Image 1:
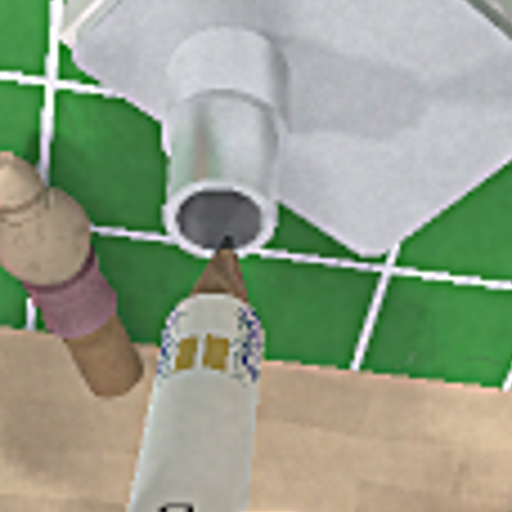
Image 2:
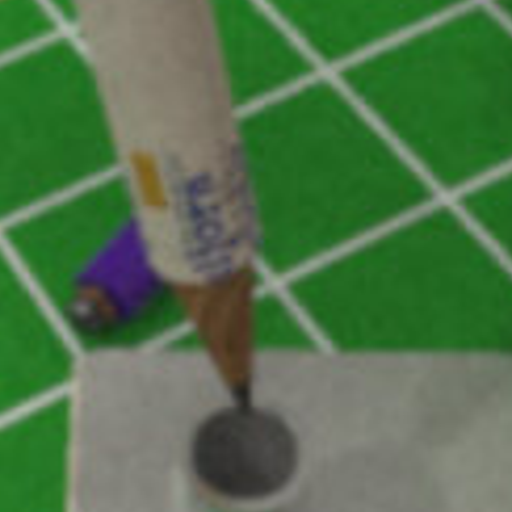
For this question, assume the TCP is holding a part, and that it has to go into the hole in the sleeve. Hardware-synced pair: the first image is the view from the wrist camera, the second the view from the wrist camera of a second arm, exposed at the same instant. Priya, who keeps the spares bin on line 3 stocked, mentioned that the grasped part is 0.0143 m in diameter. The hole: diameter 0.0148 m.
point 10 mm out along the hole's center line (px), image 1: (217, 261)
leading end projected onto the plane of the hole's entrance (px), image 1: (229, 212)
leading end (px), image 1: (228, 239)
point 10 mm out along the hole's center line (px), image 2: (248, 414)
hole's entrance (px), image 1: (219, 220)

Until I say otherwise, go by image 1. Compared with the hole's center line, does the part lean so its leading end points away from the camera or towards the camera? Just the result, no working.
away
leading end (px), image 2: (246, 412)
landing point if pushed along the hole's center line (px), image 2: (244, 436)
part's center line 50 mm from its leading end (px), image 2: (173, 122)

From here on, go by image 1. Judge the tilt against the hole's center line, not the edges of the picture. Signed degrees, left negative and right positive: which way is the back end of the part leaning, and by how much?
-2.3°
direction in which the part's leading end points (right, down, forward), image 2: [0.28, 0.74, 0.61]
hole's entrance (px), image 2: (244, 452)
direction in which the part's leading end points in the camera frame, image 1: [-0.03, -0.48, 0.88]

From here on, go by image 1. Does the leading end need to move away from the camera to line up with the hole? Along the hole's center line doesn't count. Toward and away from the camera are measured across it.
yes
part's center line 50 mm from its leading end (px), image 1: (203, 407)

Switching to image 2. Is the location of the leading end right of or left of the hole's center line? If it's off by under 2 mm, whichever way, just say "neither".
neither
